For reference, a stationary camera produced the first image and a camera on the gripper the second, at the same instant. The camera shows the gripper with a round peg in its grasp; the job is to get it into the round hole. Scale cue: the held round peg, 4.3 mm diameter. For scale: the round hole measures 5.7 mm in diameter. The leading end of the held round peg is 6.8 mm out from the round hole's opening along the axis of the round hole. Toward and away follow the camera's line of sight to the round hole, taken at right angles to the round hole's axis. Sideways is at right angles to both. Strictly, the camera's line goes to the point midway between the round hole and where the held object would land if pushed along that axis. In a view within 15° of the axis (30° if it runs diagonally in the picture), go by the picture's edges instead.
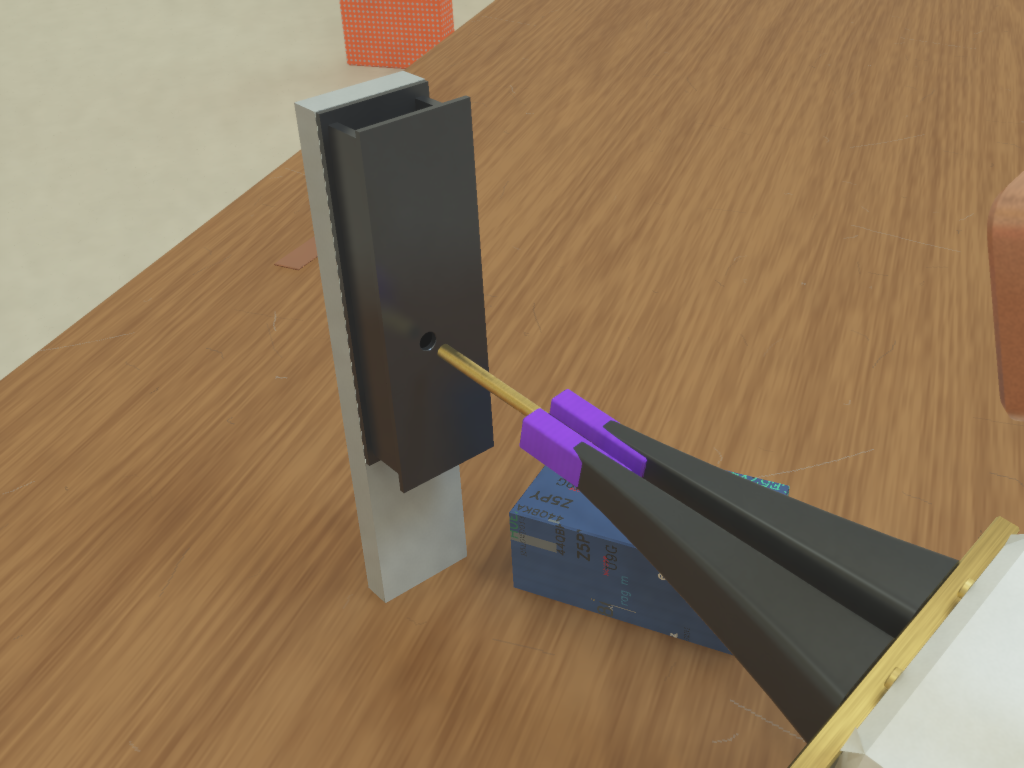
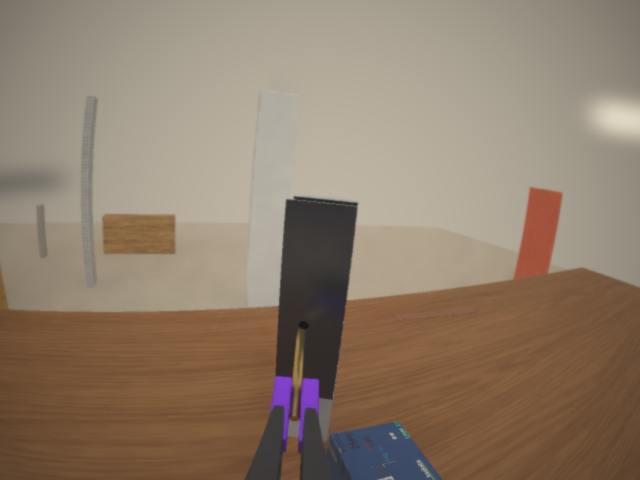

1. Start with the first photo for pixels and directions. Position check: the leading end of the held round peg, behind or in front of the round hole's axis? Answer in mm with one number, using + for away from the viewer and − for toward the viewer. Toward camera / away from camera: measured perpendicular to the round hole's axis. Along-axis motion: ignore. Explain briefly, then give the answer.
The first photo: tip at [442, 349], round hole at [428, 341]
The second photo: tip at [301, 331], round hole at [303, 326]
Let g be the gap along the axis, d the offset away from the first photo's camera, and s the offset downward in the first photo
s ≈ 0.0 mm
In the first photo it looks 4.7 mm out along the axis: 0.69 g + 0.72 d = 4.7
In the second photo it looks 0.0 mm across the axis (right is positive): 0.85 d - 0.53 s = 0.0
Solving: g = 6.8 mm, d = 0.0 mm
=> 0.0

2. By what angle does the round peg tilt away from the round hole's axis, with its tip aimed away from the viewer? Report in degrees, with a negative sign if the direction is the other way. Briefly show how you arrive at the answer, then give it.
If it were straight, the round peg would be seen about 45° from end-on
It's seen about 59° from end-on
Its tail end leans 59 - 45 = 14° away from the viewer, so its tip points toward the viewer
=> -14

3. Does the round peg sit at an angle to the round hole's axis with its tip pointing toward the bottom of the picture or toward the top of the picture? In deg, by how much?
Up, 2 degrees
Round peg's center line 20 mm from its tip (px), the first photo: [493, 385]
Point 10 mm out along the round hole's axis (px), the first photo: [449, 354]
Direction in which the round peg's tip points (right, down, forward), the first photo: [-0.73, -0.50, 0.47]
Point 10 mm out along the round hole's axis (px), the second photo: [300, 334]
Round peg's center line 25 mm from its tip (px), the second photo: [298, 365]
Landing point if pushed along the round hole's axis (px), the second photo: [303, 325]
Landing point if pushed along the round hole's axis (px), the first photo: [428, 341]

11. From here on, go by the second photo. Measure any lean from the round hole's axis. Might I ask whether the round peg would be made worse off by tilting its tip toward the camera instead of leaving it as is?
Yes

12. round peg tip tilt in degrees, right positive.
-11
